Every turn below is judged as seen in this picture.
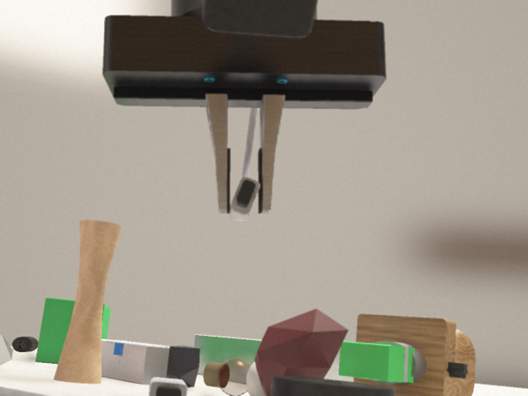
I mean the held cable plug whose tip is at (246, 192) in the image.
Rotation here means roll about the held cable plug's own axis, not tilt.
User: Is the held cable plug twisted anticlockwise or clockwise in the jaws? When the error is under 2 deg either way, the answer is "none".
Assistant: clockwise
